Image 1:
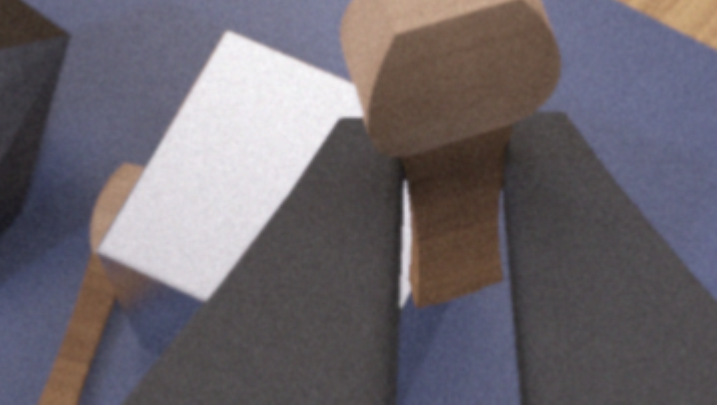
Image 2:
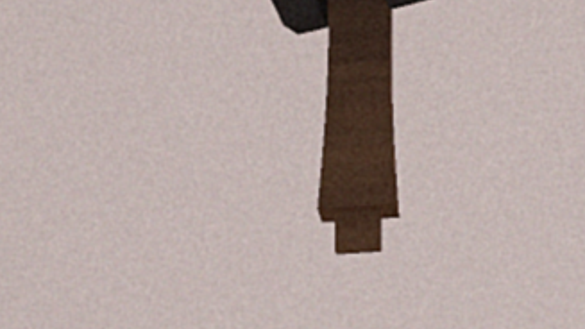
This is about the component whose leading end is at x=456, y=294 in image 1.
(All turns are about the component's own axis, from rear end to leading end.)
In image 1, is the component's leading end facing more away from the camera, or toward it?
away
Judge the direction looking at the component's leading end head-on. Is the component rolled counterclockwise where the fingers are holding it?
no
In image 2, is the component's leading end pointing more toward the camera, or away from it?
toward
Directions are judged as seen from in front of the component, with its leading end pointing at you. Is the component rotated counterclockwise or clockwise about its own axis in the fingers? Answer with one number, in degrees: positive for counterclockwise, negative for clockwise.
-16
